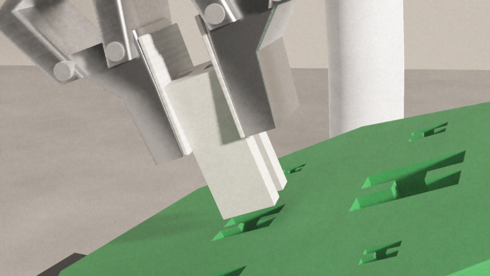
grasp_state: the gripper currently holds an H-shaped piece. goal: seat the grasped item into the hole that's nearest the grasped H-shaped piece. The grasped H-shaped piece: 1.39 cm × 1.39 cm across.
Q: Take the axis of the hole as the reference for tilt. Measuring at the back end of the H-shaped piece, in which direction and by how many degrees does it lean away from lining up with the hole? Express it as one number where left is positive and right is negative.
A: +3°
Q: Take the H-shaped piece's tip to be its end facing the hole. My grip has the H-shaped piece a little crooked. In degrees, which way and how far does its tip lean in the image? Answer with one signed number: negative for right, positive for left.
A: -3°
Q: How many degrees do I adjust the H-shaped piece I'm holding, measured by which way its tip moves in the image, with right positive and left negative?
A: -3°
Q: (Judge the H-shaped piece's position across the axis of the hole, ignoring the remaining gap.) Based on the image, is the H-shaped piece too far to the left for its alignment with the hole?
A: No
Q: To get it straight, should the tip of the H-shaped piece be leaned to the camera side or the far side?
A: Lean it 5° to the camera side.
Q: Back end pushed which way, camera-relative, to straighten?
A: Away from the camera.
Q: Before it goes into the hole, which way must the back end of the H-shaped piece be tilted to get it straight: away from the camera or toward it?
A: The back end must be tilted 5° away from the camera.
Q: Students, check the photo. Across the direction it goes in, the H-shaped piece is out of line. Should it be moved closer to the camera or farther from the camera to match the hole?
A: Closer
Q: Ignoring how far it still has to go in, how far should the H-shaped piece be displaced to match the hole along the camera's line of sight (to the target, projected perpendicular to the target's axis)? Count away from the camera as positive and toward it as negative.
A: -1 mm
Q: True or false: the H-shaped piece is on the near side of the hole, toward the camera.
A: False
